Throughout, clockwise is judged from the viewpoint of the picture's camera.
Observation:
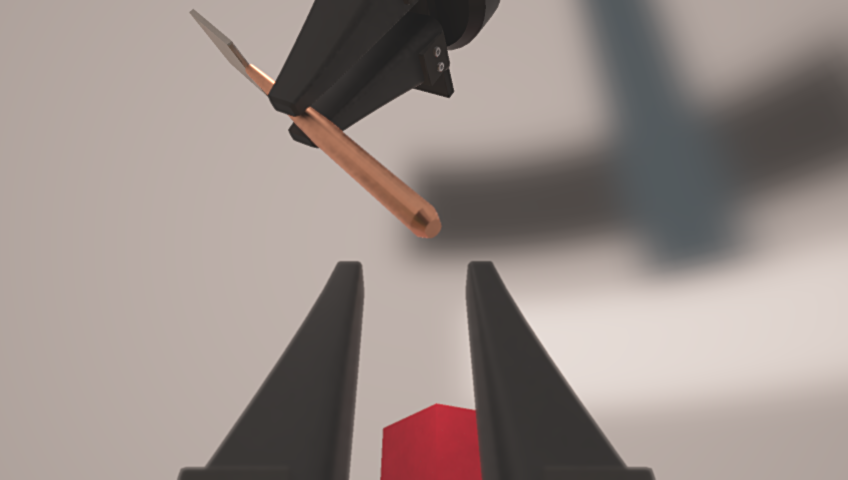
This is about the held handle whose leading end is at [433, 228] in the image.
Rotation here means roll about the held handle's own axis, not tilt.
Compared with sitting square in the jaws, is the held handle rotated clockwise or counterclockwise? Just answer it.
counterclockwise

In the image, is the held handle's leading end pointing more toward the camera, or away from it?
toward
